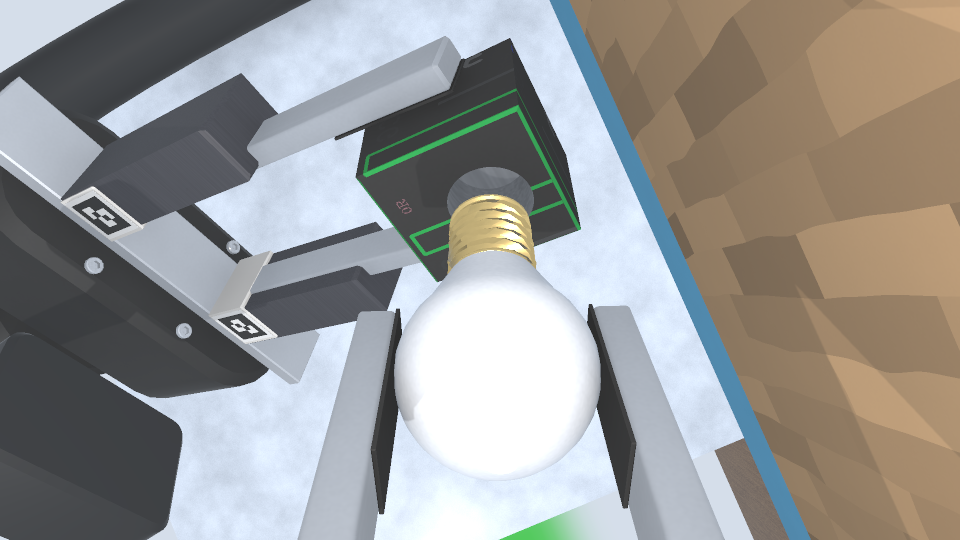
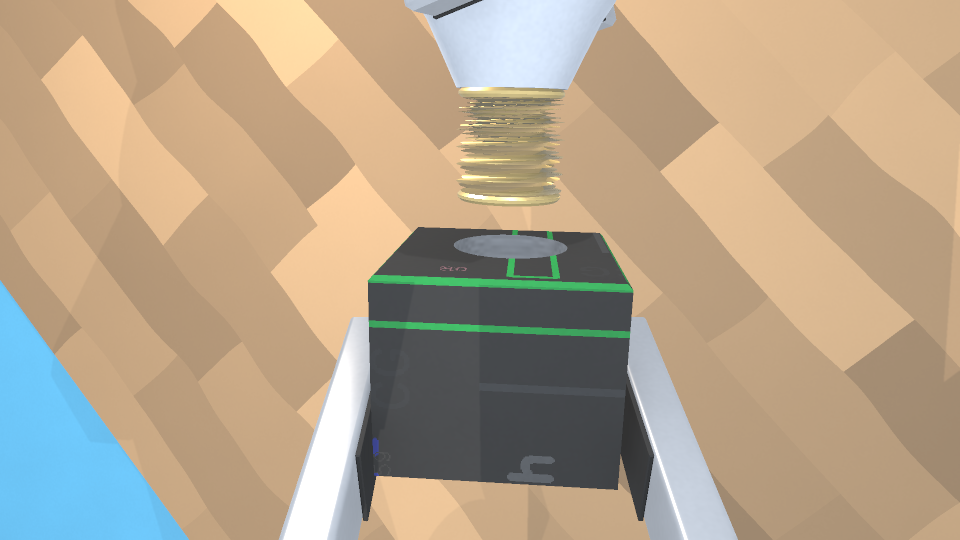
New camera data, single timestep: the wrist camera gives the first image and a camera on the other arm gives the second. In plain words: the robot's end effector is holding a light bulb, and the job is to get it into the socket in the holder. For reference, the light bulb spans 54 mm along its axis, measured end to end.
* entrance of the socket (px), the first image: (490,202)
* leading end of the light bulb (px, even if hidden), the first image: (489,224)
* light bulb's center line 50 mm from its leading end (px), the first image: (500,443)
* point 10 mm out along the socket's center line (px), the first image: (492,233)
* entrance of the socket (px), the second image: (510,245)
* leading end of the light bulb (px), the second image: (508,199)
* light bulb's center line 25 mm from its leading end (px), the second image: (513,33)
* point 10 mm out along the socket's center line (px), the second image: (512,184)
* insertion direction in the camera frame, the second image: [-0.02, 0.97, 0.24]
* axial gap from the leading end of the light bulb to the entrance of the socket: 7.6 mm
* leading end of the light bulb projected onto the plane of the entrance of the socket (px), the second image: (507,245)
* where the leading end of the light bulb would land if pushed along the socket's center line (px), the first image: (488,201)
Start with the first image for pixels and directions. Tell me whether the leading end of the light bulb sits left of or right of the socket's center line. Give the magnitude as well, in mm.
left, 0.4 mm
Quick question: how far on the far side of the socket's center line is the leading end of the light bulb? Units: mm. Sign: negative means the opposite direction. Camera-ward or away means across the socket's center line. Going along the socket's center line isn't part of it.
-0.4
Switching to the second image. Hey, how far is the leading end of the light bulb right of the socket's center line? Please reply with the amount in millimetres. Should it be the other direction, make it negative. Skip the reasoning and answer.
-0.5
